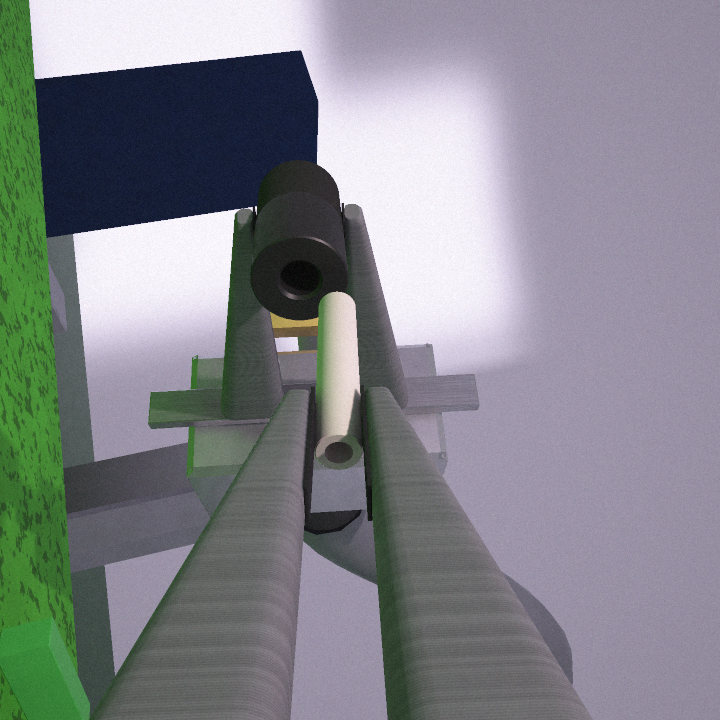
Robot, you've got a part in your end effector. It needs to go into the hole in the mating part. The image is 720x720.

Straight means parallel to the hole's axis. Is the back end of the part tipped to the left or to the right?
left

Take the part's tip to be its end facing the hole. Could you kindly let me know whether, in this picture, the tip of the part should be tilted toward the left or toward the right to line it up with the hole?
The tip should be tilted toward the left.

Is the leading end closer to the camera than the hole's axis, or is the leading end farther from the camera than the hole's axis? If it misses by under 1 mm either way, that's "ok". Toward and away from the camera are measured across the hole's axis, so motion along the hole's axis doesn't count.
Farther

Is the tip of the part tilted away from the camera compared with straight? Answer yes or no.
yes

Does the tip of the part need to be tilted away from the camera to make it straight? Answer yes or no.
no

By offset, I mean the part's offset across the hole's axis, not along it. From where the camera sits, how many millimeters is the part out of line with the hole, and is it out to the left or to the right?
8 mm, to the right

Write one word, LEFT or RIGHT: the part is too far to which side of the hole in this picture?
RIGHT

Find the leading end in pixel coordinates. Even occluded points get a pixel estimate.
(337,307)

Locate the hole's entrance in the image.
(299,280)

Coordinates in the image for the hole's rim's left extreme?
(279,281)

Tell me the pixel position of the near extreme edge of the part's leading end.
(336,291)

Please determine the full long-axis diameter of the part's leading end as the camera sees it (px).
37 px

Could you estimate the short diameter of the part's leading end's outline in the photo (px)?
32 px

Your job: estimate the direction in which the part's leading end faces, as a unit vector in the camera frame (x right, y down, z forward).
[-0.03, -0.56, 0.83]

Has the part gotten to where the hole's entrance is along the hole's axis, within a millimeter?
No

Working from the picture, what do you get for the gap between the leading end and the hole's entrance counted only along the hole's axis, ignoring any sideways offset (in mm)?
9 mm

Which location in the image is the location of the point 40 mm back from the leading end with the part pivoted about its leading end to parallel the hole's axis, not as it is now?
(346,424)

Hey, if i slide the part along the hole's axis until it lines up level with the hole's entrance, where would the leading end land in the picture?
(335,286)

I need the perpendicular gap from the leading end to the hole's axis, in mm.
9 mm

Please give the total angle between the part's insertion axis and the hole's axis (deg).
3 degrees
